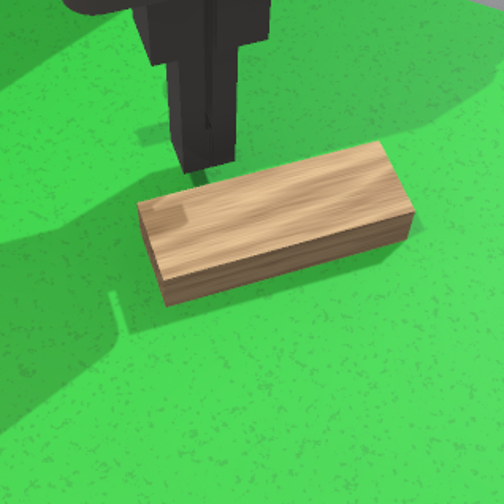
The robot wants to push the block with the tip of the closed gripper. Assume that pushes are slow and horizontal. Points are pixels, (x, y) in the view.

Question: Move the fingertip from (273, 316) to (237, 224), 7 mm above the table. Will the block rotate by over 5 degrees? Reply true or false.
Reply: true
